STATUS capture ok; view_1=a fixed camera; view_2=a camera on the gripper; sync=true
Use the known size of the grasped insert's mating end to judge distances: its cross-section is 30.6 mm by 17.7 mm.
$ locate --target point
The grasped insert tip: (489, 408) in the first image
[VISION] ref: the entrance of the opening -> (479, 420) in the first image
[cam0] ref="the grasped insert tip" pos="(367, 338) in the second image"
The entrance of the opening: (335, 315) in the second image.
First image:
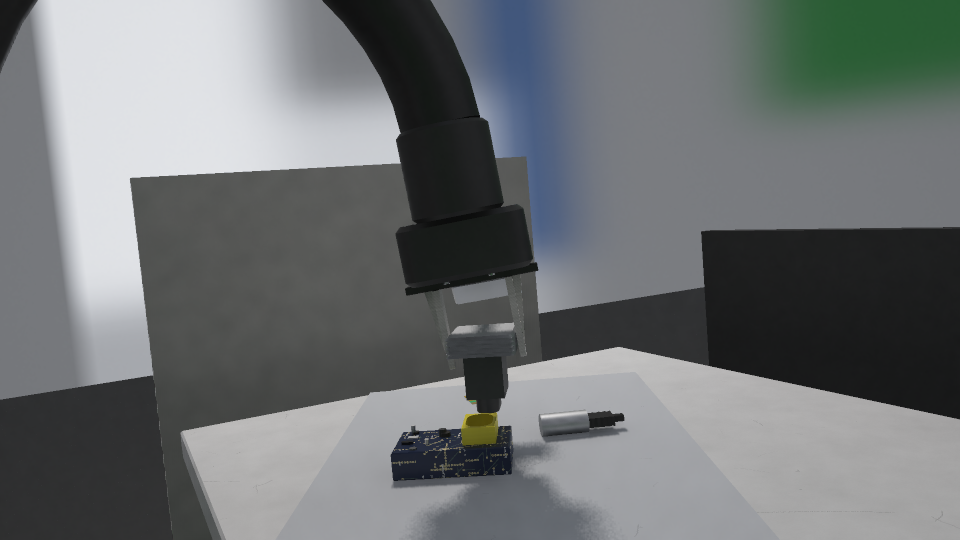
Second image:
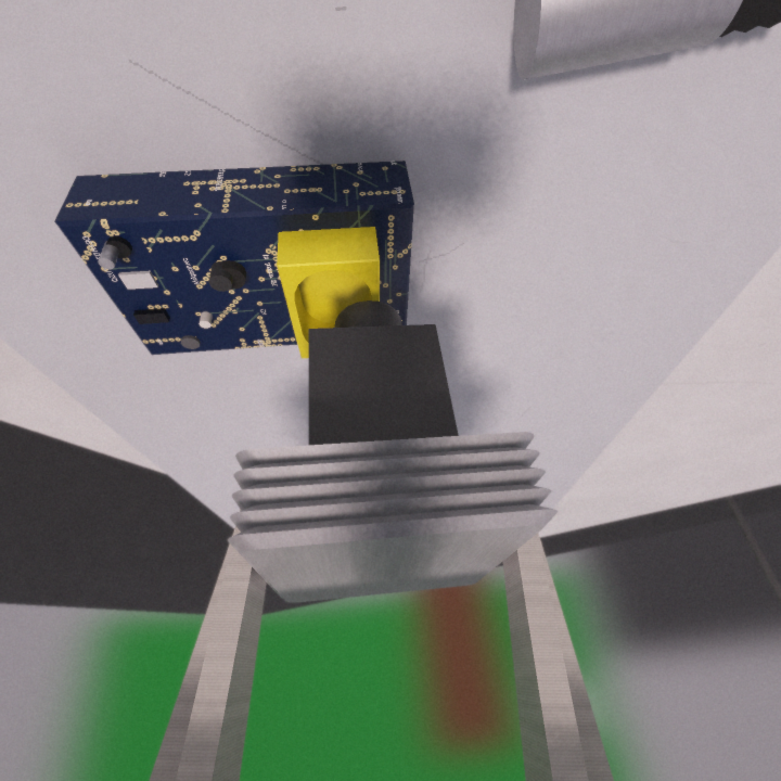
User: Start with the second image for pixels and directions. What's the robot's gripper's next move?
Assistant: Twist the grasped insert 2.9° anticlockwise, as seen from its back end. Move the grasped insert 8.4 mm to the left. Then guide it straight in.
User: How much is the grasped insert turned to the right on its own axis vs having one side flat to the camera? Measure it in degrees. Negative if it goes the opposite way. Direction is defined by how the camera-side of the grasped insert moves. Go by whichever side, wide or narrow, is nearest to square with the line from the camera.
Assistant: 4.5
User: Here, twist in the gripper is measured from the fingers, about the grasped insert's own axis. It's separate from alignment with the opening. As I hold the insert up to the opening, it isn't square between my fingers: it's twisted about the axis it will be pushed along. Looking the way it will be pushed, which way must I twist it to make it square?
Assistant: Counterclockwise
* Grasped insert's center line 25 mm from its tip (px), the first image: (486, 376)
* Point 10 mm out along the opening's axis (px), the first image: (478, 407)
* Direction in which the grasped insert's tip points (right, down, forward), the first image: [0.08, 0.99, 0.08]
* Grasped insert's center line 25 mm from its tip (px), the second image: (374, 416)
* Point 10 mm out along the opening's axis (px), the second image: (336, 343)
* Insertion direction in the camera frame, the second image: [-0.10, -0.84, 0.54]
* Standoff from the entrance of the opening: 8.8 mm
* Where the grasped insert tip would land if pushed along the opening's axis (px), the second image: (365, 314)
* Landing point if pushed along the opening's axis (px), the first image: (490, 419)
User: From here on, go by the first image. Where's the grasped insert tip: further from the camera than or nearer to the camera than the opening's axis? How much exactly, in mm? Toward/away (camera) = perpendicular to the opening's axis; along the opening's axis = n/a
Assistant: Nearer, 1.0 mm
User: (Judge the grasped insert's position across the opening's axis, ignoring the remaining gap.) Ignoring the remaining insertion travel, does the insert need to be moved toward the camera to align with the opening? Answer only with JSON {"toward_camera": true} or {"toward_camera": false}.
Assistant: {"toward_camera": false}
